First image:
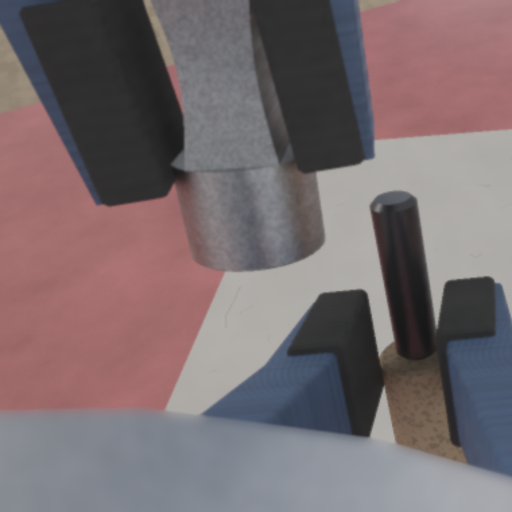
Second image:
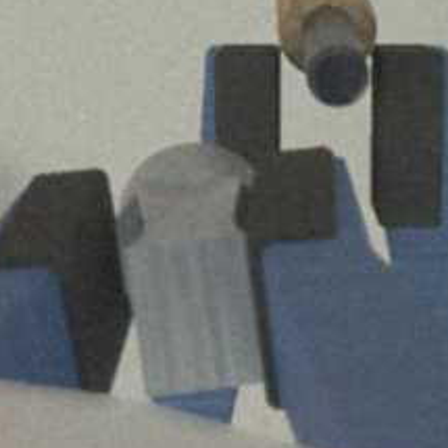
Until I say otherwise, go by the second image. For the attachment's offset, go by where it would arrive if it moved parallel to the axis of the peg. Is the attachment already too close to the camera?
No
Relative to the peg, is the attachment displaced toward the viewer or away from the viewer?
Away from the viewer
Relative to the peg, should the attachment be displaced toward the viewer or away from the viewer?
Toward the viewer
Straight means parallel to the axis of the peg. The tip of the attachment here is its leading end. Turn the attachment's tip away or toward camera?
toward
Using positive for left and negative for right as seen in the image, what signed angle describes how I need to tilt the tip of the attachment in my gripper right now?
-3°
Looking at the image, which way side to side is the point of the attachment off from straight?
Left
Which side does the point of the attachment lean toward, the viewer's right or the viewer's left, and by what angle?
The viewer's left, 3°
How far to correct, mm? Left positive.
-16.6 mm
